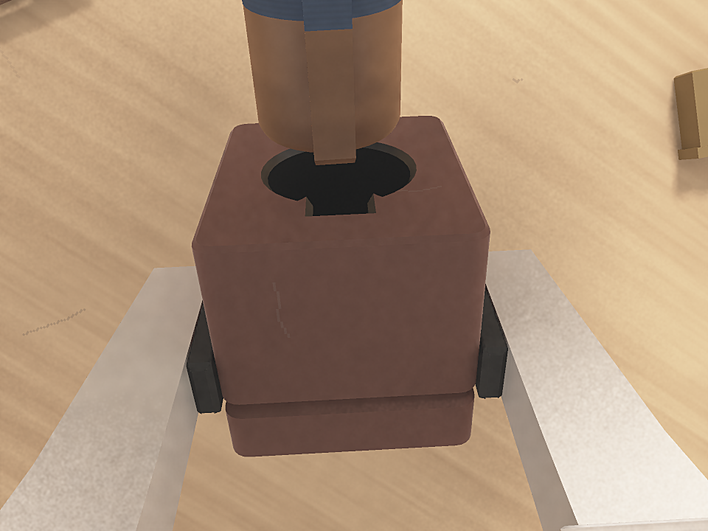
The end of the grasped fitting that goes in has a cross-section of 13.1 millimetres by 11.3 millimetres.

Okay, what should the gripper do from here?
Tilt the grasped fitting's rear end 5° away from the camera, pivoting on its tip. Twist it 3° clockwise, as seen from its rear end. Shift the grasped fitting 1 mm right and 3 mm away from the camera. Then guide it straight in.
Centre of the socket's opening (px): (338, 168)
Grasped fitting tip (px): (329, 120)
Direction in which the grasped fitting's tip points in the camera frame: [0.02, 0.78, 0.62]
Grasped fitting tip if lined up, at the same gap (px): (335, 106)
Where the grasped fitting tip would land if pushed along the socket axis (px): (333, 185)
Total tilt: 5°
